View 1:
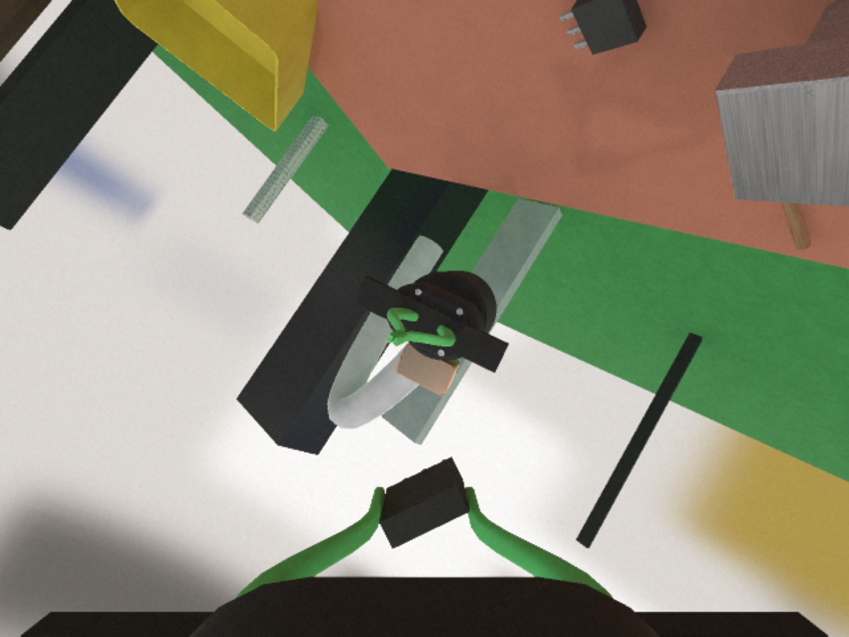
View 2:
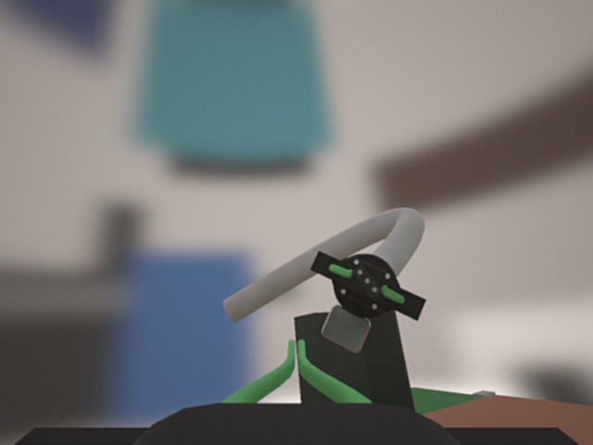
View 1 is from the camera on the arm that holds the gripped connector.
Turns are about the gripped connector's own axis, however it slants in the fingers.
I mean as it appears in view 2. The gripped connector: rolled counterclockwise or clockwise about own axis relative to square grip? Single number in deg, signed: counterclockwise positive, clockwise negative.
-26

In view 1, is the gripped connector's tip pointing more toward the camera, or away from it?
away

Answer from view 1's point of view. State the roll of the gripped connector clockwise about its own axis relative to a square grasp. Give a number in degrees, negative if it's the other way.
-26

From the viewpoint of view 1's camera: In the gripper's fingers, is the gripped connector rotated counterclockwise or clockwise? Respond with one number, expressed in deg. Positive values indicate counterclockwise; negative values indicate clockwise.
+26
